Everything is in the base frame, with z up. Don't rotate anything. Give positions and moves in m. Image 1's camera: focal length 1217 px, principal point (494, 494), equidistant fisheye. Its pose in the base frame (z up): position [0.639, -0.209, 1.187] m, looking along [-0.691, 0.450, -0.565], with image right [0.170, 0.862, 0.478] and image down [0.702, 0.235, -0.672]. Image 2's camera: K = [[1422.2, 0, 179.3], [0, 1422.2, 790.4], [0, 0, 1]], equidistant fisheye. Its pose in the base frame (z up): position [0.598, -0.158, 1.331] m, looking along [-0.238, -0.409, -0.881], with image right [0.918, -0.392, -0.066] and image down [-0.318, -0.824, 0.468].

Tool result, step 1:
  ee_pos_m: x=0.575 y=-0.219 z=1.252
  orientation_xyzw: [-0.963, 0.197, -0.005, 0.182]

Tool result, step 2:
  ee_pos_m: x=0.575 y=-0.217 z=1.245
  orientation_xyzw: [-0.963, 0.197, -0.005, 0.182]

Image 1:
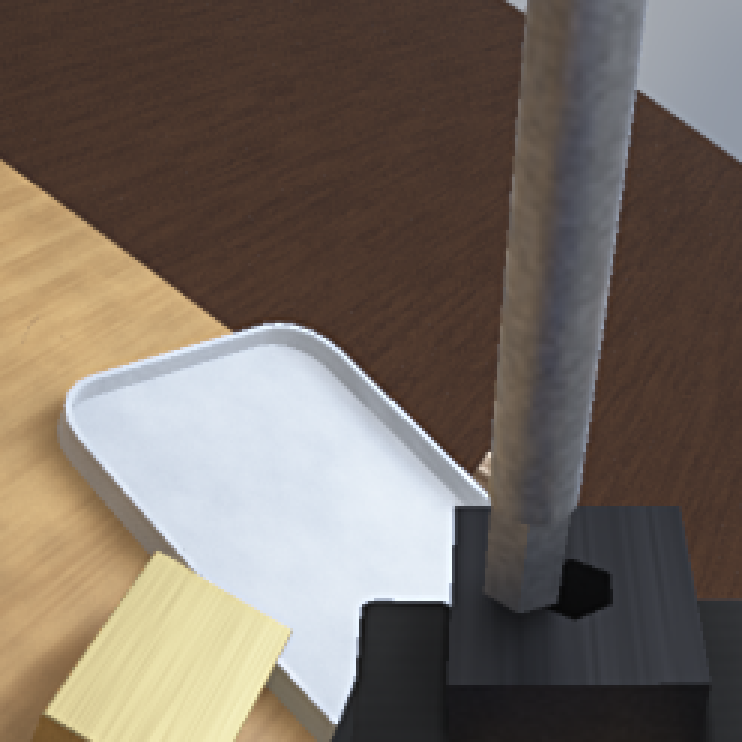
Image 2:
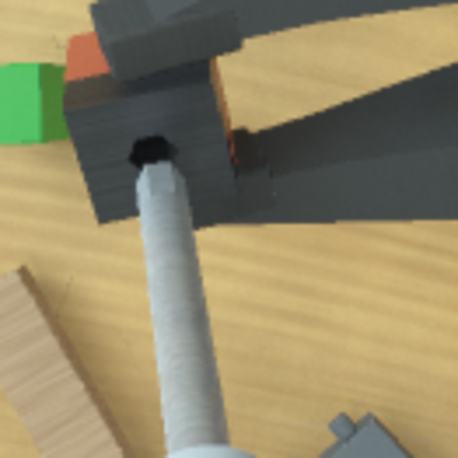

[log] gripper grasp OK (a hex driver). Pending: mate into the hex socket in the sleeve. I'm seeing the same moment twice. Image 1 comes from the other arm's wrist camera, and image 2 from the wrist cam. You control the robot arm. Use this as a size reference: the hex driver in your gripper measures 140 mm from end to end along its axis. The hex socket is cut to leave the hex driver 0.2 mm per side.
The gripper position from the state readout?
x=0.575 y=-0.217 z=1.245
